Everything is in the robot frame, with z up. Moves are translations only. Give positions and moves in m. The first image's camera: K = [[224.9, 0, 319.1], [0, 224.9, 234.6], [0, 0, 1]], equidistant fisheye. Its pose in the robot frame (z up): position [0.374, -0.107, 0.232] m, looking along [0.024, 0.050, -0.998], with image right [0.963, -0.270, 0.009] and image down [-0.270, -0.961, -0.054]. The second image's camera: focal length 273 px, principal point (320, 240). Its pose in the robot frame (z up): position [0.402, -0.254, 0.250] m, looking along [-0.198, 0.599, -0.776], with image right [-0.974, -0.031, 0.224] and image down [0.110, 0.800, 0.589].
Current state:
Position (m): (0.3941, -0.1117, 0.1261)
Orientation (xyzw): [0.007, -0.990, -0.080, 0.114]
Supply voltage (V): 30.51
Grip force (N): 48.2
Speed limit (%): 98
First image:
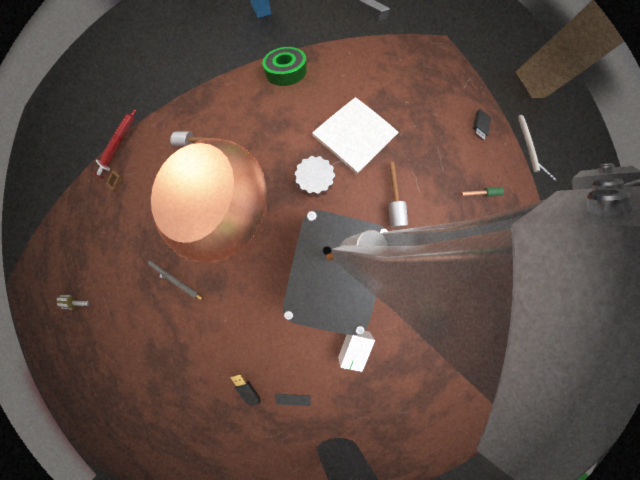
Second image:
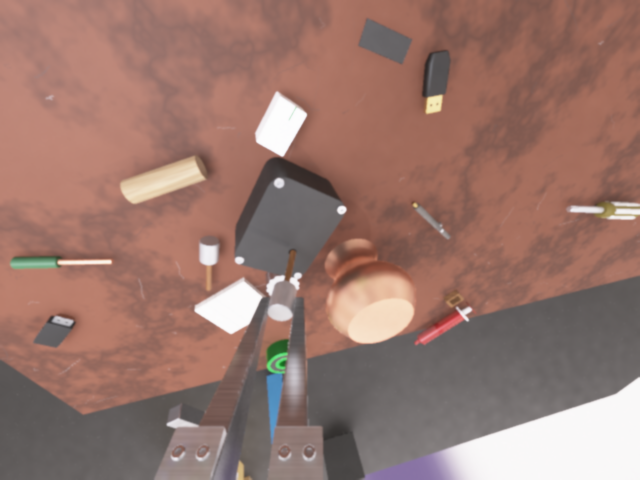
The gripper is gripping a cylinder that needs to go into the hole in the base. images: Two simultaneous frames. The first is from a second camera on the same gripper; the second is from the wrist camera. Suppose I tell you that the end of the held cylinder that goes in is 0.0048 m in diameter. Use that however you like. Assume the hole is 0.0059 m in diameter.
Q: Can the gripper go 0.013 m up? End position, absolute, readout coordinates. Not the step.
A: (0.3941, -0.1117, 0.1391)
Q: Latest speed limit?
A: 98%
